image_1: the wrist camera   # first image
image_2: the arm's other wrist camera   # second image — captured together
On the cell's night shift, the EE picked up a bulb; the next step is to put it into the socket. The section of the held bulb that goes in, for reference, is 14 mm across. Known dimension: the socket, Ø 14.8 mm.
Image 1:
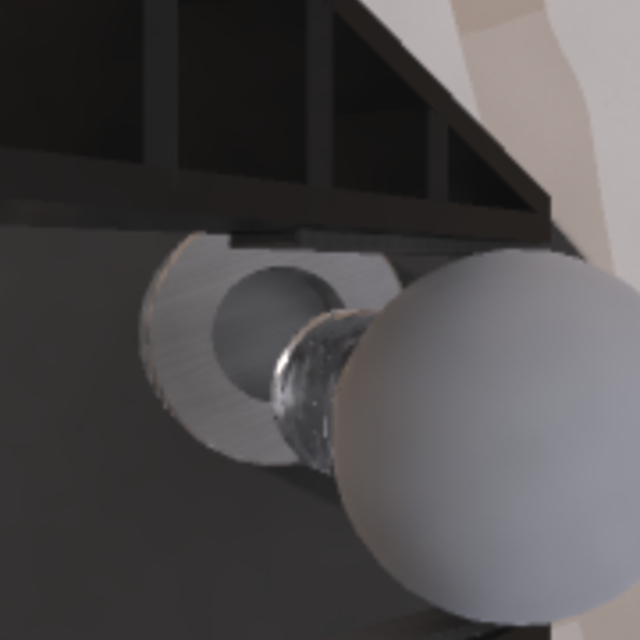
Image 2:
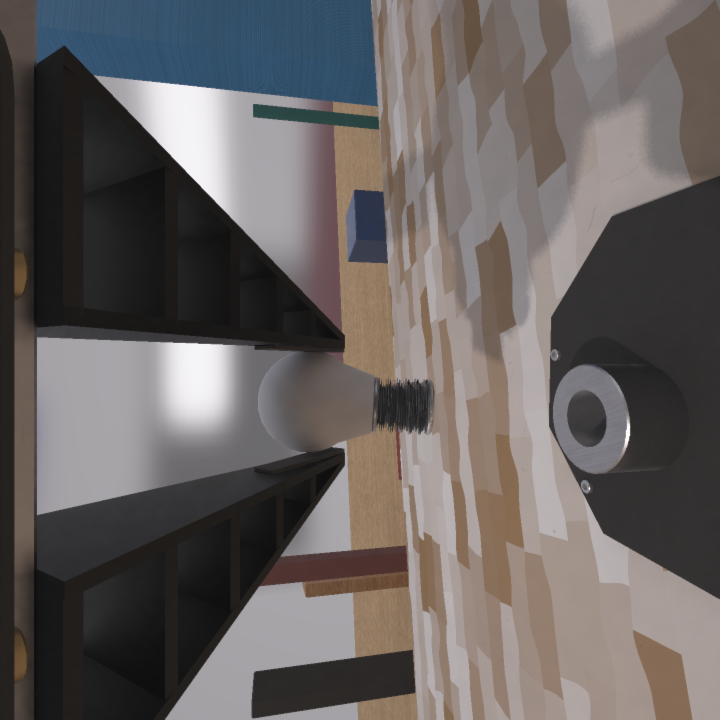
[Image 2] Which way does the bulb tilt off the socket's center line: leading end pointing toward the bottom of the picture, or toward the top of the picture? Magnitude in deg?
down, 5°
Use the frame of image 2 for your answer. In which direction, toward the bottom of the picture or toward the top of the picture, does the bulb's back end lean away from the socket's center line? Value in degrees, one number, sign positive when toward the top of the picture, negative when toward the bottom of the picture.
5
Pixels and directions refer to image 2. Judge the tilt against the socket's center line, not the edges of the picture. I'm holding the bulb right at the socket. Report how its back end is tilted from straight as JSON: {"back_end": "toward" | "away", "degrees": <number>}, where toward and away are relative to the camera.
{"back_end": "away", "degrees": 12}
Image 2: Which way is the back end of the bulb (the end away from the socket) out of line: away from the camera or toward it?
Away from the camera
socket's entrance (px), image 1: [282, 334]
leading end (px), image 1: [348, 390]
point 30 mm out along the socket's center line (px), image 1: [325, 339]
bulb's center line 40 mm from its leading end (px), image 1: [603, 456]
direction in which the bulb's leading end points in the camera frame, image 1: [-0.52, -0.05, 0.85]
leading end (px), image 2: [430, 407]
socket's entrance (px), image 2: [585, 418]
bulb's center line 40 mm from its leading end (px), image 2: [266, 398]
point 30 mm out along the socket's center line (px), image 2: [479, 422]
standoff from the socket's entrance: 42.7 mm
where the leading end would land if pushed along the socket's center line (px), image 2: [586, 403]
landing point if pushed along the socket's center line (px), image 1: [281, 371]
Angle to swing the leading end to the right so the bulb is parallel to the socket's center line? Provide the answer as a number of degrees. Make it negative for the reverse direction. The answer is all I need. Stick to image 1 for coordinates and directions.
13
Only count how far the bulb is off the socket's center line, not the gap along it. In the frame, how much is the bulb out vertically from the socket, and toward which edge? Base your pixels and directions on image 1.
4.0 mm, toward the bottom edge
